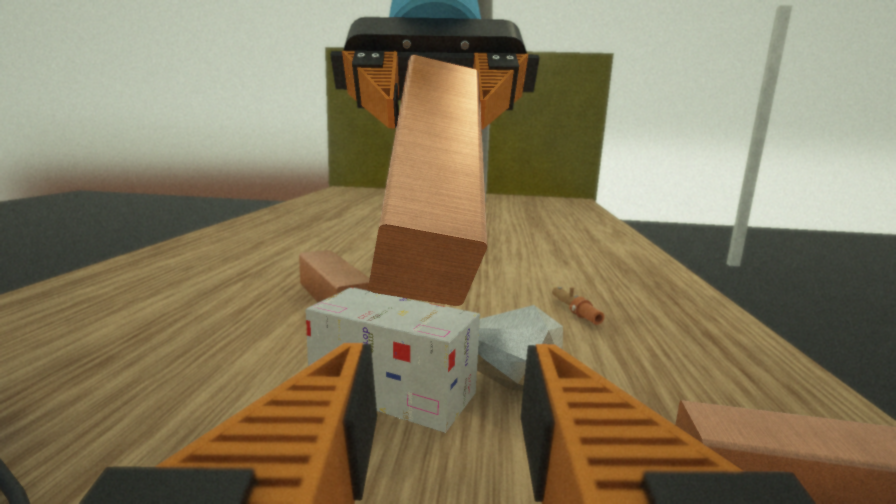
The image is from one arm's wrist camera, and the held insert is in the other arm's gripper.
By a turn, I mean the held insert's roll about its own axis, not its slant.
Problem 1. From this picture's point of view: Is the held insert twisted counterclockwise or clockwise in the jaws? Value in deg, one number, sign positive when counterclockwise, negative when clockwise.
-12
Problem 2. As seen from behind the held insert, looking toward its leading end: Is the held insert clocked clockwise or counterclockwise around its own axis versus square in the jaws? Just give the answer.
counterclockwise
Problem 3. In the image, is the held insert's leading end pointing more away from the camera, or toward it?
toward
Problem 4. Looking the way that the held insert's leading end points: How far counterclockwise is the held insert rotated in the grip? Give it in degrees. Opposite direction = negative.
12
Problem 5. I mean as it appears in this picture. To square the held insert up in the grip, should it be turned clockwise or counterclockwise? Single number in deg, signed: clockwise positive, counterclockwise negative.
-12
